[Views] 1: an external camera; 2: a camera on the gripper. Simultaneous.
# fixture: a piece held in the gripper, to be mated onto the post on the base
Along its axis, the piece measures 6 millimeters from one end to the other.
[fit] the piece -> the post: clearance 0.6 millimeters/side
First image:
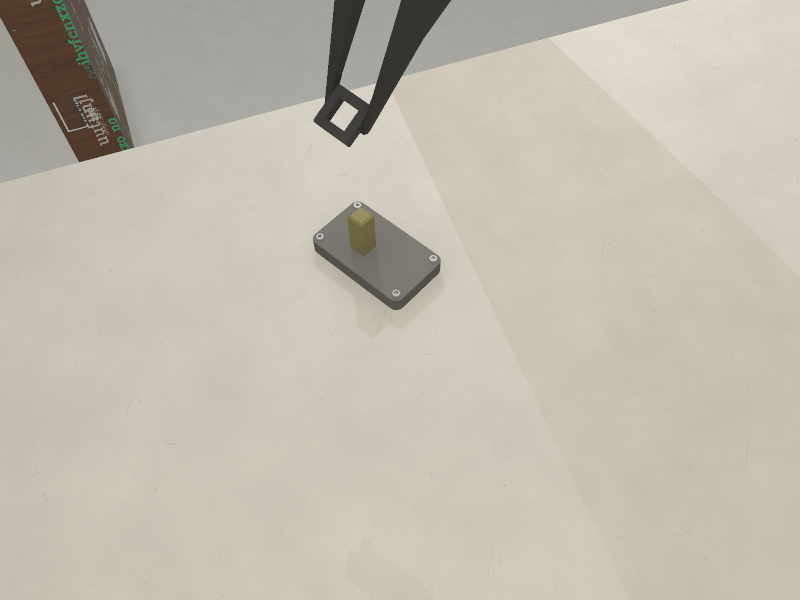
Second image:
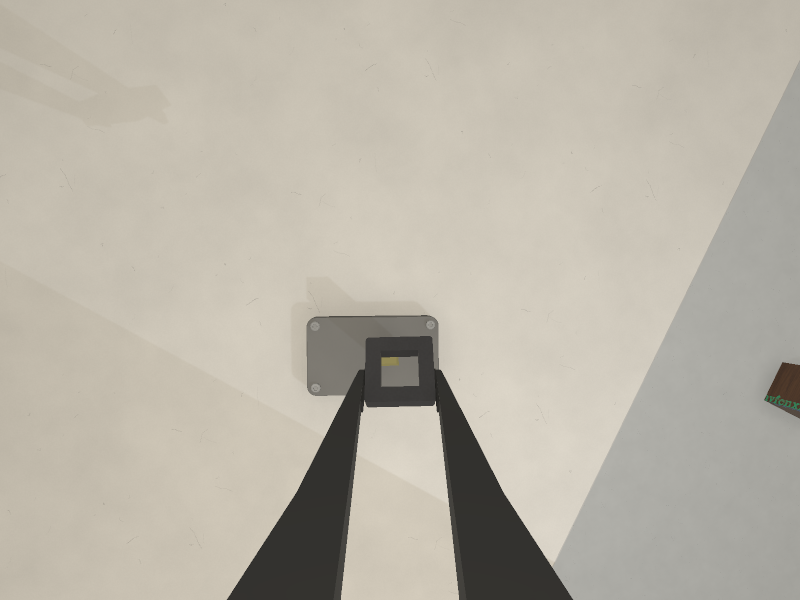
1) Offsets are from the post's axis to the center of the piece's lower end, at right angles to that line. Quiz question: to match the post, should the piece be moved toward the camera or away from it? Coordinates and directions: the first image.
Away from it
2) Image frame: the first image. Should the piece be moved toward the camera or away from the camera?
away from the camera
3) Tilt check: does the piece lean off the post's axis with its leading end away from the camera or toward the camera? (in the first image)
Away
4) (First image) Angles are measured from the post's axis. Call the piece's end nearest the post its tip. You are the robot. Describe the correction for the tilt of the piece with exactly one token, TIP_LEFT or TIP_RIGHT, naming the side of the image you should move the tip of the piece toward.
TIP_LEFT
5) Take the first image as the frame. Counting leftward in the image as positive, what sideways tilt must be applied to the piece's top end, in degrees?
-19°
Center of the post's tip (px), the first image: (360, 215)
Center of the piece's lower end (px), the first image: (346, 117)
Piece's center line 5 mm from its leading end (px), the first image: (342, 114)
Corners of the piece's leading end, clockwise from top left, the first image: (342, 87), (376, 110), (349, 148), (316, 124)
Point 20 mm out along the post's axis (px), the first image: (359, 195)
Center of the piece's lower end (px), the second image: (399, 374)
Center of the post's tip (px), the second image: (387, 354)
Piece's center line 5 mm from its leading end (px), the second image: (399, 369)
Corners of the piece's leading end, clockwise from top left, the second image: (367, 344), (431, 343), (435, 406), (365, 407)
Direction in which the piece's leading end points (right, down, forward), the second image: [0.02, 0.50, 0.87]
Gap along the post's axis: 88.6 mm
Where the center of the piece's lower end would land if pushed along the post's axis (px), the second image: (387, 346)
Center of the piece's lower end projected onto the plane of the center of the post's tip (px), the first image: (355, 219)
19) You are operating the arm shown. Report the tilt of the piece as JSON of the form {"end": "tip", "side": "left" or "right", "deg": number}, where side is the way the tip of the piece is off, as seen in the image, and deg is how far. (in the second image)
{"end": "tip", "side": "right", "deg": 5}
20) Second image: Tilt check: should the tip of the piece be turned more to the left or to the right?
left
